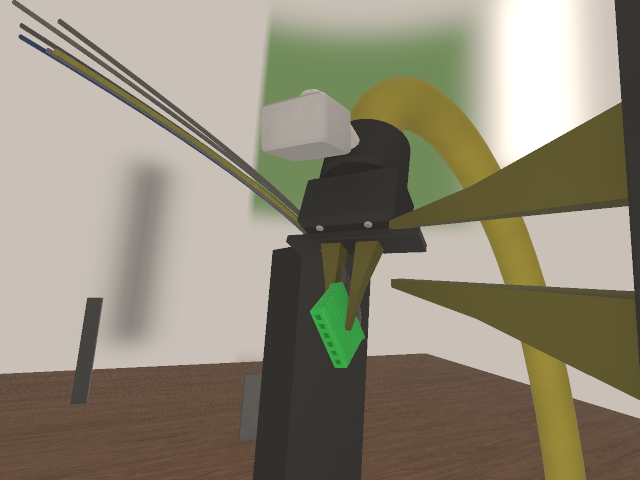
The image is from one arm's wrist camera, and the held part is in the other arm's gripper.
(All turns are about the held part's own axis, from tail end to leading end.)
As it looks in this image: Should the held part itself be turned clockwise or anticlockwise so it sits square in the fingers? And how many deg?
clockwise, 10 deg

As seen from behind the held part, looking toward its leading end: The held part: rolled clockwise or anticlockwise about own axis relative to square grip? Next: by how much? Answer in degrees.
clockwise, 10 deg

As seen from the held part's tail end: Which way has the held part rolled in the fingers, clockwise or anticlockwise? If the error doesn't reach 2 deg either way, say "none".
clockwise

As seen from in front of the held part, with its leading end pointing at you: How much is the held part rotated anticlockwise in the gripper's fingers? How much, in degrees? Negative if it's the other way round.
10
